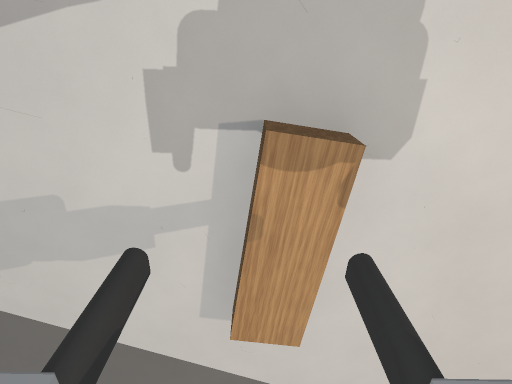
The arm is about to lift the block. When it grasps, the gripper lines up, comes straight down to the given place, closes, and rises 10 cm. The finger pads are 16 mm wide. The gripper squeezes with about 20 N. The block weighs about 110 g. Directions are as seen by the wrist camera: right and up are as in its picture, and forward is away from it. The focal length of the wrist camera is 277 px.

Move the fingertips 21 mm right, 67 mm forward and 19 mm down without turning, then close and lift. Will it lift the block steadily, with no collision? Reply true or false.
true
